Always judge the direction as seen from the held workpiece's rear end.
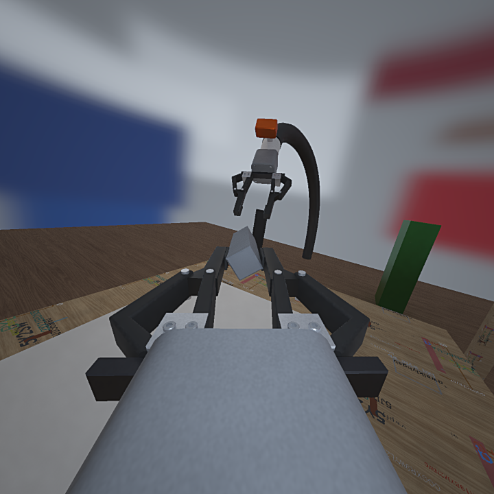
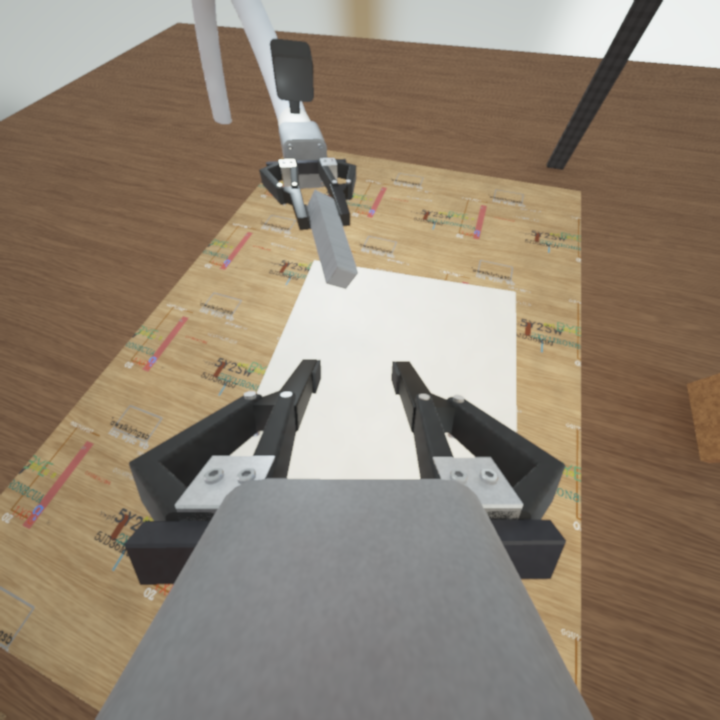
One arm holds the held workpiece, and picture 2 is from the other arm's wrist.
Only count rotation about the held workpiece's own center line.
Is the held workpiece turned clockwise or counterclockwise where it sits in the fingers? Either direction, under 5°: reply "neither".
counterclockwise
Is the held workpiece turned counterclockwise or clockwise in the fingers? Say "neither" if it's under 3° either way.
counterclockwise
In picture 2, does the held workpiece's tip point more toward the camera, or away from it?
toward
